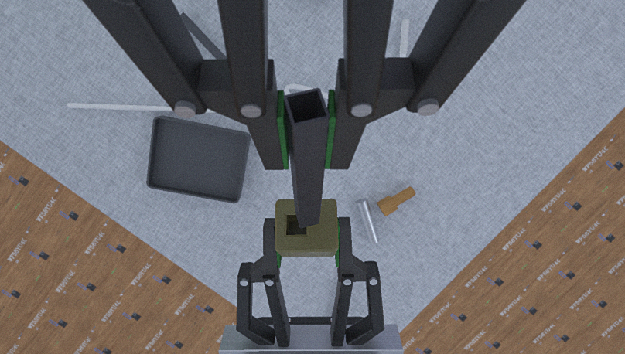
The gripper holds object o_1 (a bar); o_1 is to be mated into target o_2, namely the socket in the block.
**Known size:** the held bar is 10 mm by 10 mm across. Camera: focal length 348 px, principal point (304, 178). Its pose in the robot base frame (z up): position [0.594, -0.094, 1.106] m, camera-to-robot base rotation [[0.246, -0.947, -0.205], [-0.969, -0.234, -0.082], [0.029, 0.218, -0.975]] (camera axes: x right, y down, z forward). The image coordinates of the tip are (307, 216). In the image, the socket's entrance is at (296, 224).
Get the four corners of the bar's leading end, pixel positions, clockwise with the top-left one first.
(294, 209), (314, 204), (319, 223), (299, 228)
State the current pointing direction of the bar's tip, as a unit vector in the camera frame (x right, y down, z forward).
[0.01, 0.42, 0.91]
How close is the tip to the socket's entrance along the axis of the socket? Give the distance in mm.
Unclear when looking along the axis: about 0 to 17 mm. A side view would settle it.
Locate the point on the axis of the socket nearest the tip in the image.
(295, 220)
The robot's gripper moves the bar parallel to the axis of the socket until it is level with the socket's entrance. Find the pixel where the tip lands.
(307, 220)
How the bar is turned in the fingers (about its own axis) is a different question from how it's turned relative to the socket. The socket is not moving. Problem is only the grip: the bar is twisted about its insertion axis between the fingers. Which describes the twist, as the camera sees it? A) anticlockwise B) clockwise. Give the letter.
A
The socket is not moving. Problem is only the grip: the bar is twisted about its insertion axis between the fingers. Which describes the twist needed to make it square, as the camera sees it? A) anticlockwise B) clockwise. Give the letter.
B
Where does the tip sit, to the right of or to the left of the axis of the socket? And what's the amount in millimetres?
5.7 mm right
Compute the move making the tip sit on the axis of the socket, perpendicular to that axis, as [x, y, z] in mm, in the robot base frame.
[-3.3, 5.1, 0.7]
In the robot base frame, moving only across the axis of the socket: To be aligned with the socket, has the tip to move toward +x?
No
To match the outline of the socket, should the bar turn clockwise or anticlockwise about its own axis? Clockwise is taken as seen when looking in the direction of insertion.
Clockwise
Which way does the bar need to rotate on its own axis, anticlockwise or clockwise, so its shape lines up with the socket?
Clockwise
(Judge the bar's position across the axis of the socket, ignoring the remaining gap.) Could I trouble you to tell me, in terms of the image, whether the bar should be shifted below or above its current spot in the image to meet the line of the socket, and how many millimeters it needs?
Below, 2.1 mm
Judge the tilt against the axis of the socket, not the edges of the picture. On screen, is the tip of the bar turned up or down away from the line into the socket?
down
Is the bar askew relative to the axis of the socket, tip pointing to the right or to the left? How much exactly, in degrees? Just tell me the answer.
1 deg left
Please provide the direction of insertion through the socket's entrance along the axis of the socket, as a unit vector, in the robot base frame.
[-0.48, -0.18, -0.86]
